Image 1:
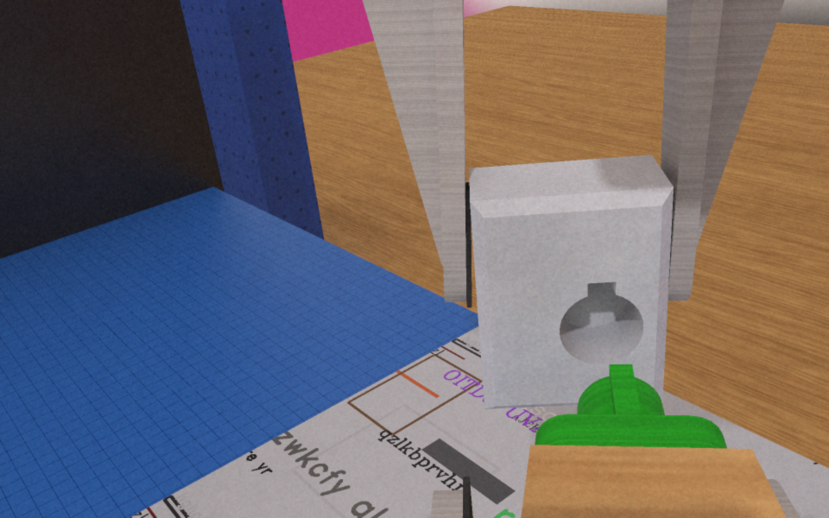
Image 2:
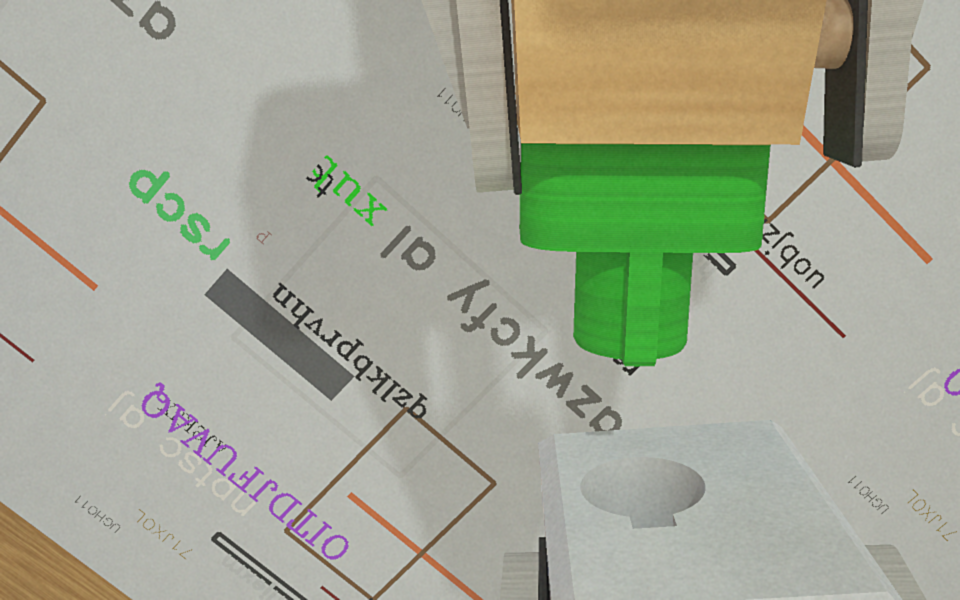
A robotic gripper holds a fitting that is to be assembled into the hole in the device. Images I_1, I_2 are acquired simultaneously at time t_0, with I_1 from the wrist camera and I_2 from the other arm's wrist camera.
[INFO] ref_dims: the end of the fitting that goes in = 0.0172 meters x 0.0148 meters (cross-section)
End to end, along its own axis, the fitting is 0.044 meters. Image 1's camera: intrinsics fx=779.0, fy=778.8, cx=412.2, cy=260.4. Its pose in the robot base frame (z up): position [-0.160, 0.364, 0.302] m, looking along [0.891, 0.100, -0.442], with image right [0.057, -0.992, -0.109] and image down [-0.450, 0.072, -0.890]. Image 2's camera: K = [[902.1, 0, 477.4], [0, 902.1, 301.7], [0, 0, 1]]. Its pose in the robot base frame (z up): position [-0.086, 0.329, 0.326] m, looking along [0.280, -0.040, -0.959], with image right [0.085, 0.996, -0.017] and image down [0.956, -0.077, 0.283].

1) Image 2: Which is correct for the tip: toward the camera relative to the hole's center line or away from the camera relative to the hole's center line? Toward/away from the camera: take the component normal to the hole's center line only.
away
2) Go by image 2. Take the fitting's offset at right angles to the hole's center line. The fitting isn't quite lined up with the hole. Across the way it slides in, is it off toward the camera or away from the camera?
away
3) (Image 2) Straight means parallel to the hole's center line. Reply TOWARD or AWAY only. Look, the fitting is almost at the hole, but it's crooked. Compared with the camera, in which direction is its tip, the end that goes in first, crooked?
TOWARD
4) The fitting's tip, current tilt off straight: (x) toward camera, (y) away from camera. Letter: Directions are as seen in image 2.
x
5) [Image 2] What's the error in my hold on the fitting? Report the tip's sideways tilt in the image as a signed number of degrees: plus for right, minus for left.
-5°
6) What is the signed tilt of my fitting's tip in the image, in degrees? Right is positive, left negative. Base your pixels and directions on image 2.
-5°
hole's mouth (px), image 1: [601, 329]
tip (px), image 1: [619, 407]
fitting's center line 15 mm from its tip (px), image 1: [627, 465]
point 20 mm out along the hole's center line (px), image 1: [619, 389]
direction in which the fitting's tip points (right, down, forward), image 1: [0.14, -0.47, 0.87]
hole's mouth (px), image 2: [642, 485]
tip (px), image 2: [629, 342]
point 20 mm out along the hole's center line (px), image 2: [636, 343]
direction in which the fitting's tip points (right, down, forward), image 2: [0.00, 0.96, 0.27]
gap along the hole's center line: 18 mm
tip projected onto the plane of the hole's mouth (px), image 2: [634, 467]
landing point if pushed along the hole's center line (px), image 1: [602, 351]
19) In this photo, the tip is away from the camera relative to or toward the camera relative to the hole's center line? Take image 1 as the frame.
away
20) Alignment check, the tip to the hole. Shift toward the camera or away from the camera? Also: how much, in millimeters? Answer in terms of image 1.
5 mm toward
